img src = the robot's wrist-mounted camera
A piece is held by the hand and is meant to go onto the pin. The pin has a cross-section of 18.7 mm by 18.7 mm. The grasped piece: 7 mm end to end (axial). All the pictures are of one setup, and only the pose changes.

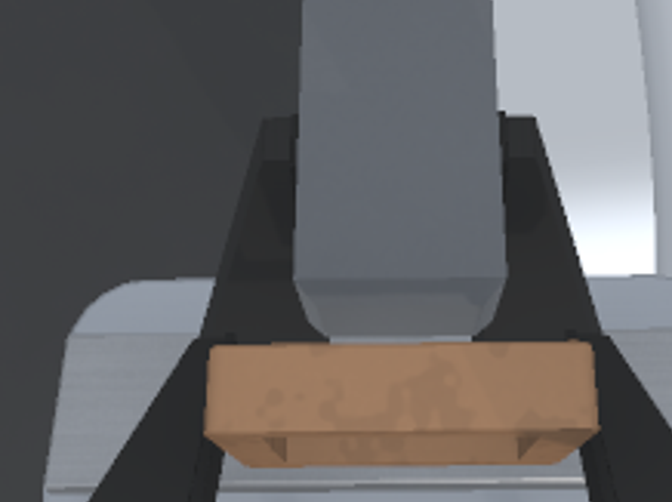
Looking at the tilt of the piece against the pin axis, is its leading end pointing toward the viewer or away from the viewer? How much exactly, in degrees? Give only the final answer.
0.0°
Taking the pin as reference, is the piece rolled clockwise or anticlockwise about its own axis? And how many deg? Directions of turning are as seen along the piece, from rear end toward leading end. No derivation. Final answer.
0.0°
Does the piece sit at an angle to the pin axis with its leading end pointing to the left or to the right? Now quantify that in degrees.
0.0°
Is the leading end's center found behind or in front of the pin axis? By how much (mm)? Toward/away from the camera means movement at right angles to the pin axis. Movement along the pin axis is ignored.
0.0 mm

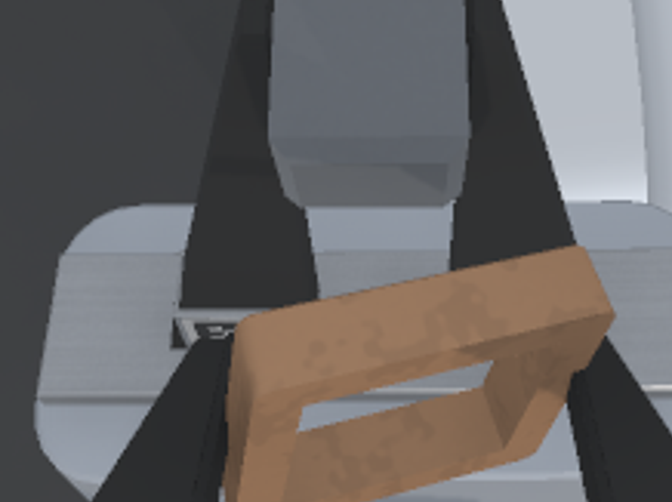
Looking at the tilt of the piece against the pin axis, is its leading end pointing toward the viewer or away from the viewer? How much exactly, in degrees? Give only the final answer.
13.8° away
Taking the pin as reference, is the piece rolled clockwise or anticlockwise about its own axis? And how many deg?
11.5° clockwise
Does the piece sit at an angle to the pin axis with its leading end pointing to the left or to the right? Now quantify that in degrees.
16.6° left
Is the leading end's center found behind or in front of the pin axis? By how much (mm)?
0.0 mm

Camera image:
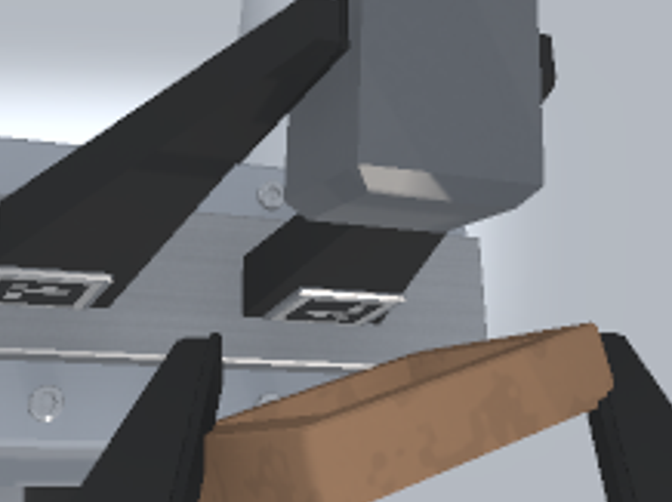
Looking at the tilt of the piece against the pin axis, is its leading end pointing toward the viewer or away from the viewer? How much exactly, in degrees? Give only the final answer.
8.2° toward
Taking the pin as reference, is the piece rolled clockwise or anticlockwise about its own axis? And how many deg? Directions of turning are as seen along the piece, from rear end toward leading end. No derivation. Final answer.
6.5° clockwise
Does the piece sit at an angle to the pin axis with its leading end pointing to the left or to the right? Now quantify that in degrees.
16.0° left
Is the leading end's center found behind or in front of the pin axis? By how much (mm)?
2.9 mm behind
